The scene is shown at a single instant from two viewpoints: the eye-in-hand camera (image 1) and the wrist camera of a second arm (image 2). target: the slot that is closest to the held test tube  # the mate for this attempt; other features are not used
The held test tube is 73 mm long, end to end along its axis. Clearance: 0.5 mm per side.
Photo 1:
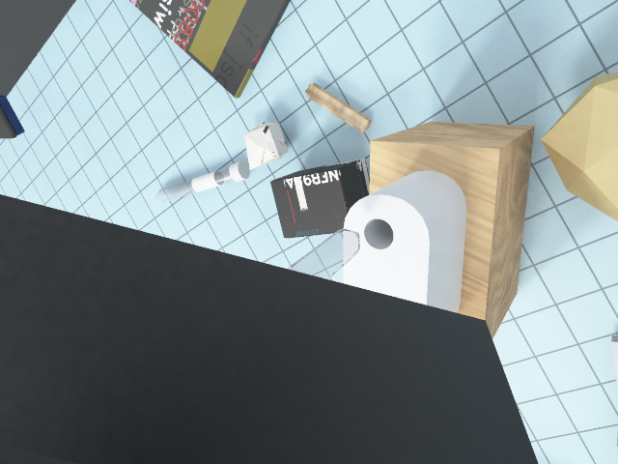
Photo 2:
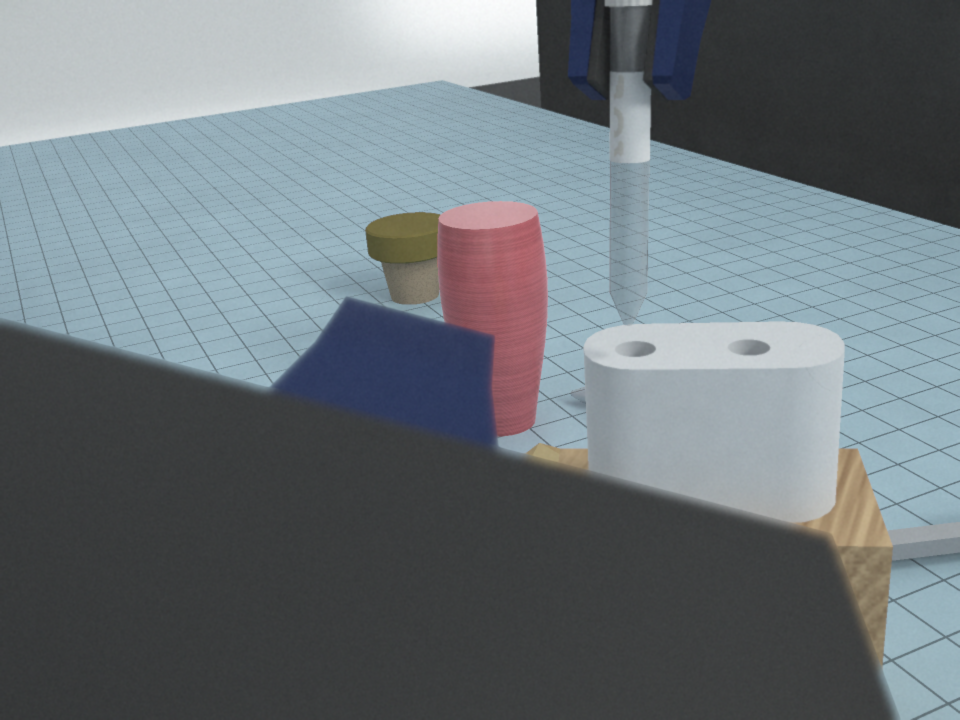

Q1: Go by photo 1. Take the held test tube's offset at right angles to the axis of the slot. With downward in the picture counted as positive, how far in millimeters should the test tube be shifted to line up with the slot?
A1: +1 mm
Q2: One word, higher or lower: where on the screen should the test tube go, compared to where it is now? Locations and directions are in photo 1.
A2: lower
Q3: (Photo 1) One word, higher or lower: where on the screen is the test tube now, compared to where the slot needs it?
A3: higher
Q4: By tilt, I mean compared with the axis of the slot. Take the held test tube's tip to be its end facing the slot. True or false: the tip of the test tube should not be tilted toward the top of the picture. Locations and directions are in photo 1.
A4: True
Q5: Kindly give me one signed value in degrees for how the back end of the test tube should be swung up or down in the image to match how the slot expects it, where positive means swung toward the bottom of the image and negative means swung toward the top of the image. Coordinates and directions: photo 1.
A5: -2°
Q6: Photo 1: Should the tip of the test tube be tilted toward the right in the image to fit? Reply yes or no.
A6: yes
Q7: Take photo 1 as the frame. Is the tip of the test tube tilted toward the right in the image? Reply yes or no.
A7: no
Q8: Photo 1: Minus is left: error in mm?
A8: -4 mm
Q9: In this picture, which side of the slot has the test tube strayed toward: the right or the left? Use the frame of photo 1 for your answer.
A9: It has strayed toward the left.
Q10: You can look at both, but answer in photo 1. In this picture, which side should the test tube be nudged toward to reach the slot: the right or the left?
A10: It should be nudged toward the right.
